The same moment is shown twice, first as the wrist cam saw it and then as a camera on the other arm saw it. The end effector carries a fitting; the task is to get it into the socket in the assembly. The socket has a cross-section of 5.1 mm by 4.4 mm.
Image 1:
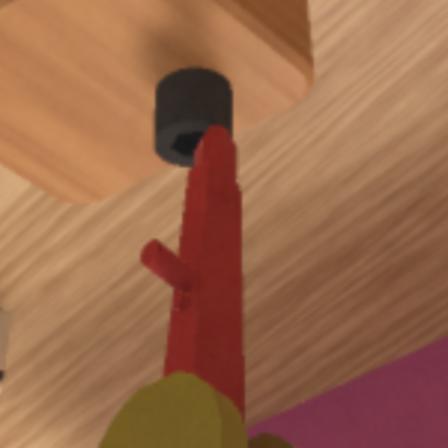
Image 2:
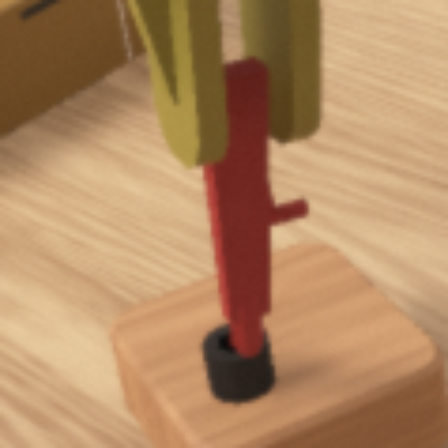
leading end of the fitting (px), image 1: (217, 132)
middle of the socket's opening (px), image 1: (193, 144)
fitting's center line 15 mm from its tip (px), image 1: (210, 264)
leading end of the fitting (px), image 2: (249, 352)
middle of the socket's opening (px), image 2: (235, 341)
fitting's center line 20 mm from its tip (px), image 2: (239, 212)
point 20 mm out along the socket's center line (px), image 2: (210, 207)
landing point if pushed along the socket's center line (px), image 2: (249, 353)
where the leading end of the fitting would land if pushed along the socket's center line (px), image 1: (217, 129)

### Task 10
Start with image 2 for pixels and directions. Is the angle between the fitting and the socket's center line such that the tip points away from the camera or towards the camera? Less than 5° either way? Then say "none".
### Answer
none

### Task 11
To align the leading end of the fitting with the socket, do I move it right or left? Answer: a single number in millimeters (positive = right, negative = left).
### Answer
-1.5

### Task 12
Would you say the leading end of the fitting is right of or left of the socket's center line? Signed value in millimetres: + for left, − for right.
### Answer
-1.5

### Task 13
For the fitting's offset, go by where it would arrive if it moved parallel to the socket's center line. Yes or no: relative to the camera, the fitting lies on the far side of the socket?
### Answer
No

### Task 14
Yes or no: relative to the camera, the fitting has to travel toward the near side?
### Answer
No

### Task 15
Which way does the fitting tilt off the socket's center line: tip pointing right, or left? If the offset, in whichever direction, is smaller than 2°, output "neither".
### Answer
left
